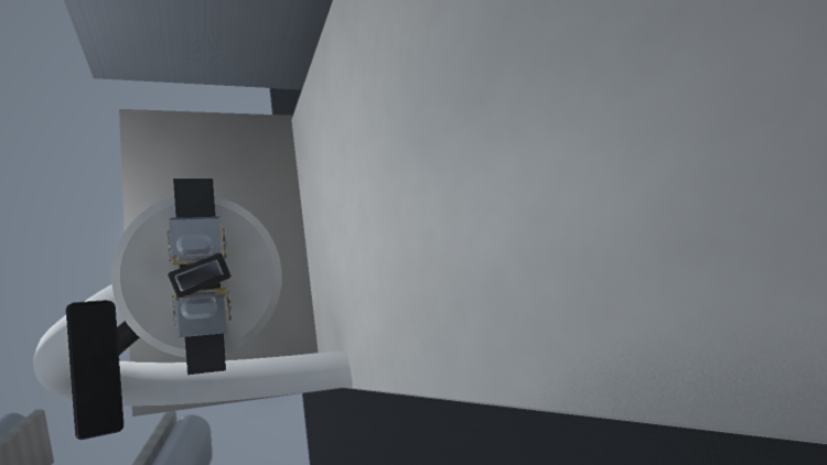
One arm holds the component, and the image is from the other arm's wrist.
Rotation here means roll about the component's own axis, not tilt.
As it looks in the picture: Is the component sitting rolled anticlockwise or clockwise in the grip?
anticlockwise

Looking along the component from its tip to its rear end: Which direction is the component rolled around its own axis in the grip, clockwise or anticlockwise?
anticlockwise

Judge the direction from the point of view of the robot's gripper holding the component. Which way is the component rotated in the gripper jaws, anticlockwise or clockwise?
clockwise

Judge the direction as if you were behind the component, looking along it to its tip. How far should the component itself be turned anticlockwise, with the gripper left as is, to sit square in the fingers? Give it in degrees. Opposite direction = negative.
18.5
